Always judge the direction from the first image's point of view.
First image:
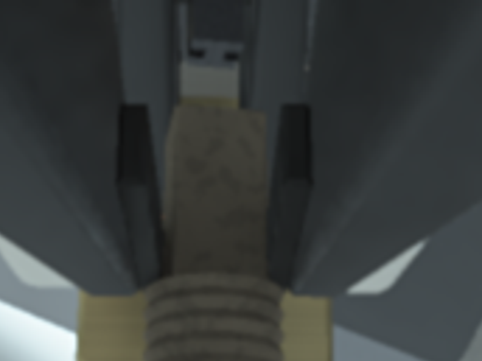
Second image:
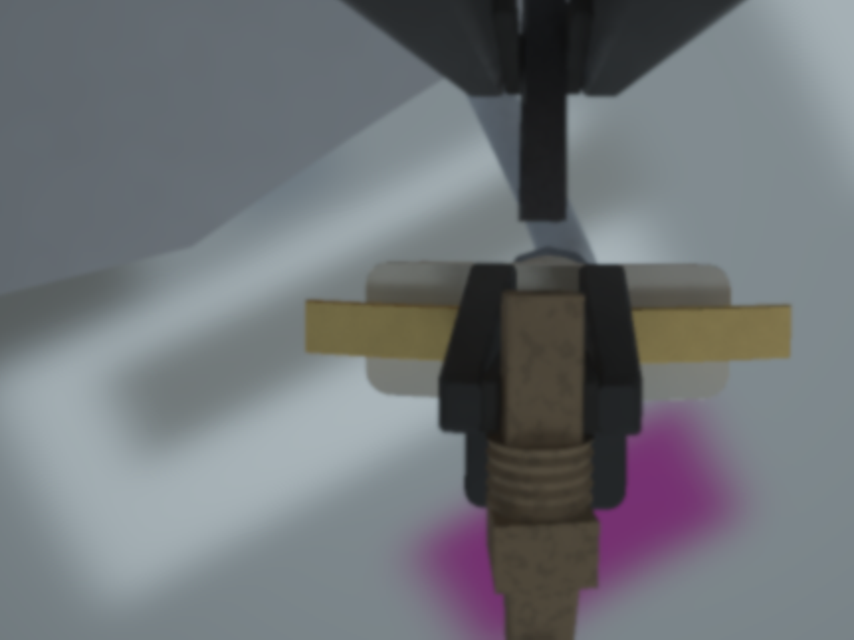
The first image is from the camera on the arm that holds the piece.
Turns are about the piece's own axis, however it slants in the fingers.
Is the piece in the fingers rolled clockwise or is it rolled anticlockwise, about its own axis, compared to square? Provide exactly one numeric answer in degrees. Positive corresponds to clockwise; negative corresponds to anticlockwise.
+9.3
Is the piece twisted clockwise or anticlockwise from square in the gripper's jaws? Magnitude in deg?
Clockwise, 9.3 degrees
